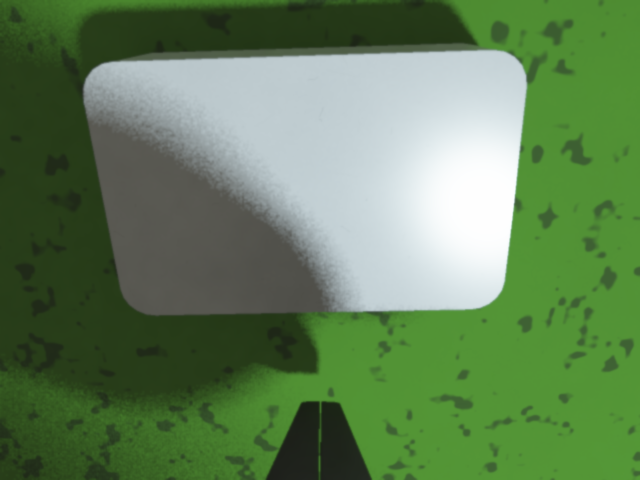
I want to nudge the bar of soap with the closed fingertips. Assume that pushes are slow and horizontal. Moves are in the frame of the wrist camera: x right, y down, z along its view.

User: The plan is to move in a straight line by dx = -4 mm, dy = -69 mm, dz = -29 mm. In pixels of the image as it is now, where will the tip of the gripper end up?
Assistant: (305, 147)

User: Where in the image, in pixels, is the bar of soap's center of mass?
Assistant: (309, 179)

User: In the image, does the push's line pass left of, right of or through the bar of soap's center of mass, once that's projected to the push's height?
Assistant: Through it

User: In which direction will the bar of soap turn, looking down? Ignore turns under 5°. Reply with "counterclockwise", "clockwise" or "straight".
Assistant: straight
